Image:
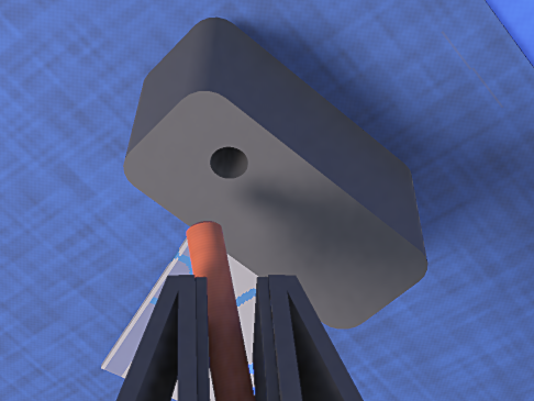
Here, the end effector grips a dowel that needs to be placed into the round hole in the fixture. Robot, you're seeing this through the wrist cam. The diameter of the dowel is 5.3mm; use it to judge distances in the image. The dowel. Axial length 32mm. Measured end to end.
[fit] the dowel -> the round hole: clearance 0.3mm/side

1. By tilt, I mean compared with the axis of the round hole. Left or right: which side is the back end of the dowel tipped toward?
Right
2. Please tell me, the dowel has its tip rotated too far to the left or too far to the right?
Too far to the left.
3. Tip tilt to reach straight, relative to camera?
26° away from the camera.
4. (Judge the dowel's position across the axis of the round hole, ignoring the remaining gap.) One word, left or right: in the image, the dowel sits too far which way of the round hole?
left
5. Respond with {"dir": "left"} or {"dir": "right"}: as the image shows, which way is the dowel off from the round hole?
{"dir": "left"}
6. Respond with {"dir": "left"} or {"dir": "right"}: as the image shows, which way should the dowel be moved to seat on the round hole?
{"dir": "right"}
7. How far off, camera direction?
4.1 mm too far from the camera.
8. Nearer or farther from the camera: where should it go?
nearer
